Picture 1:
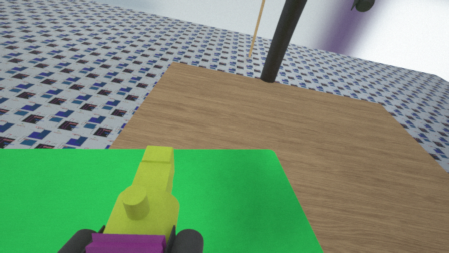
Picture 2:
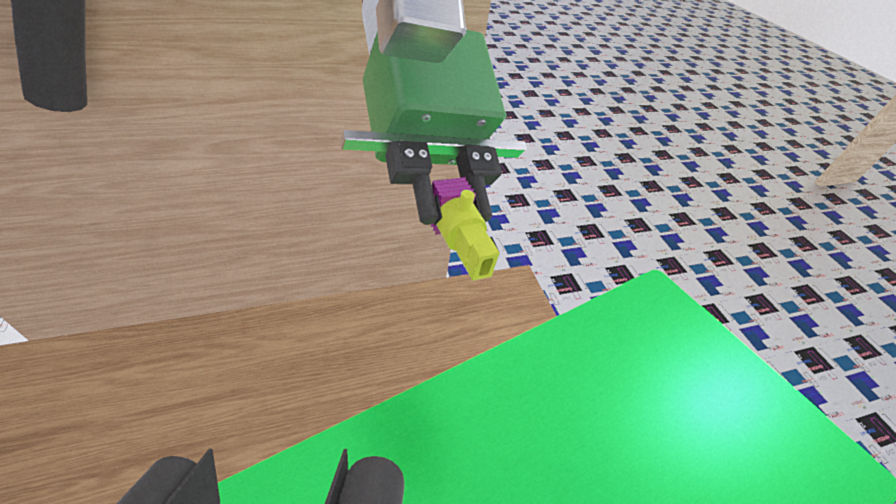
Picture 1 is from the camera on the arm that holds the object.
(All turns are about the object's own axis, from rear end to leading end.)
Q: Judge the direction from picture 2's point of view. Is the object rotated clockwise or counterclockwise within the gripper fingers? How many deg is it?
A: counterclockwise, 7°
